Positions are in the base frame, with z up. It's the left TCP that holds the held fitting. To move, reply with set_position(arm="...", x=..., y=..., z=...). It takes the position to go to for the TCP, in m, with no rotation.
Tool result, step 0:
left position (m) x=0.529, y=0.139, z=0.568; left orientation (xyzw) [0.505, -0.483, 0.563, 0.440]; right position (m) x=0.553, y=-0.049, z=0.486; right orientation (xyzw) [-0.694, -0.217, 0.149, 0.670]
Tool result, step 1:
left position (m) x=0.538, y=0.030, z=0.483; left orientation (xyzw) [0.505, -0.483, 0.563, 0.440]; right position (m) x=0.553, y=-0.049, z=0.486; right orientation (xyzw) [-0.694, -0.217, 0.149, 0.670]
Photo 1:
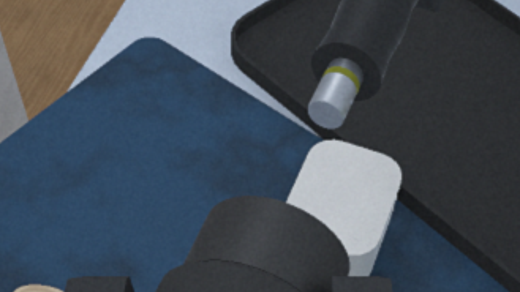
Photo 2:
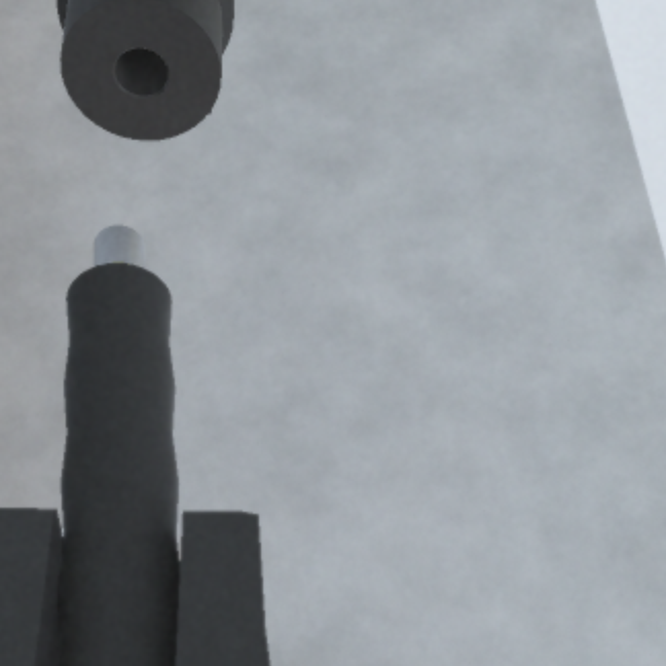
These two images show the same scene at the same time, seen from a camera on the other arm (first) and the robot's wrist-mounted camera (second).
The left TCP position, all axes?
x=0.538, y=0.030, z=0.483
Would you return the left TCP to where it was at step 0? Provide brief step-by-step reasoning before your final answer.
Now at x=0.538, y=0.030, z=0.483
Move by x=-0.009, y=0.109, z=0.085
x: 0.538 - 0.009 = 0.529
y: 0.030 + 0.109 = 0.139
z: 0.483 + 0.085 = 0.568
Answer: set_position(arm="left", x=0.529, y=0.139, z=0.568)
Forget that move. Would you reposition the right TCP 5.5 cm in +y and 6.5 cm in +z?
set_position(arm="right", x=0.553, y=0.006, z=0.551)
